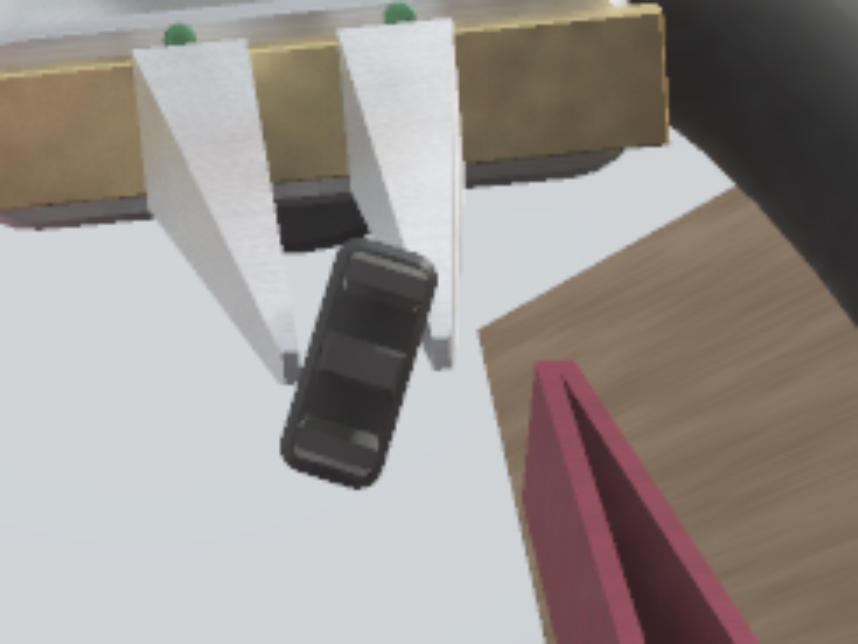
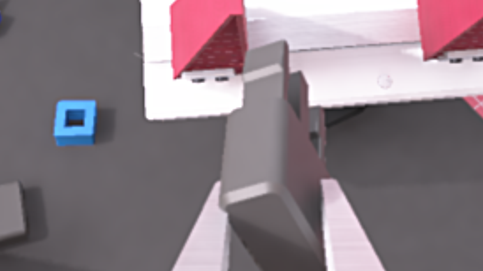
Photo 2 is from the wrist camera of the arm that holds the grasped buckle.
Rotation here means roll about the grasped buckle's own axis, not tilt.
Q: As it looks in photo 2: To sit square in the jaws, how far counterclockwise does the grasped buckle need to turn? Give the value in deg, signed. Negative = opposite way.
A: -23

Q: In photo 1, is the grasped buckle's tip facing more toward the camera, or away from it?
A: toward
